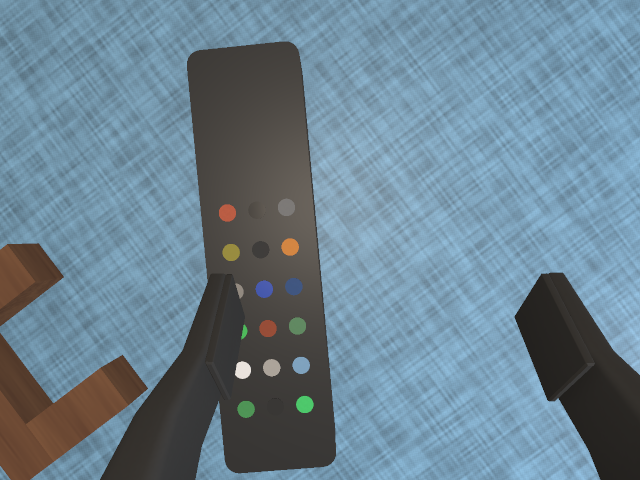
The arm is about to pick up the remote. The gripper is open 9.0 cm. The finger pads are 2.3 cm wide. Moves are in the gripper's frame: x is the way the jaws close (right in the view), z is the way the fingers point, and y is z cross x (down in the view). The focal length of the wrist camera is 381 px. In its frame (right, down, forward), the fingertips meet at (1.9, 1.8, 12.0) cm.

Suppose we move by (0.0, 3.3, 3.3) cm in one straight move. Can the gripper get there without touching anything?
No.

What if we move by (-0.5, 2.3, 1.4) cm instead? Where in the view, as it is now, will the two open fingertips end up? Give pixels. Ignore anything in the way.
(242, 301) and (476, 300)

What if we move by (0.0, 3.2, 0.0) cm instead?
(254, 346) and (494, 346)

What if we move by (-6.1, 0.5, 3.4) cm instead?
(101, 234) and (329, 233)
